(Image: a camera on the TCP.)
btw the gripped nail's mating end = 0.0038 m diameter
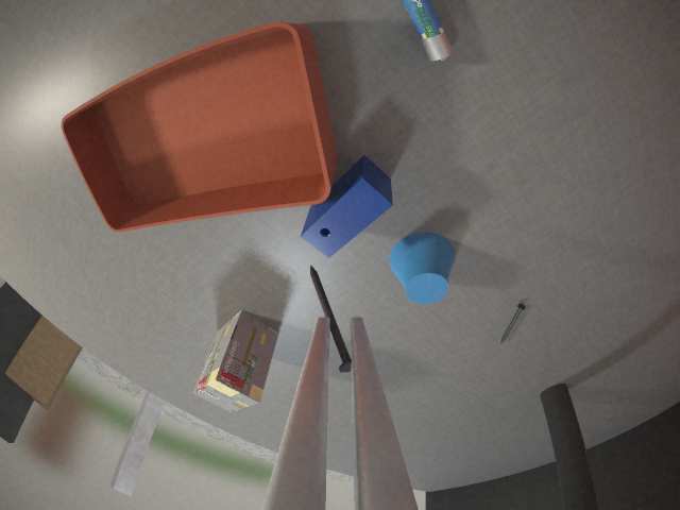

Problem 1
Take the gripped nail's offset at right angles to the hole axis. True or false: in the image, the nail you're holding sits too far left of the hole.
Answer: True
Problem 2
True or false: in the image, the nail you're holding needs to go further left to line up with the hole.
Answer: False
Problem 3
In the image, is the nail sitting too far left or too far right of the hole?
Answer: Left
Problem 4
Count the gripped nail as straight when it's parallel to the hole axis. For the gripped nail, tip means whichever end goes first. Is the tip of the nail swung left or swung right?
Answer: It's swung left.
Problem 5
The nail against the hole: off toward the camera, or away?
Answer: toward the camera
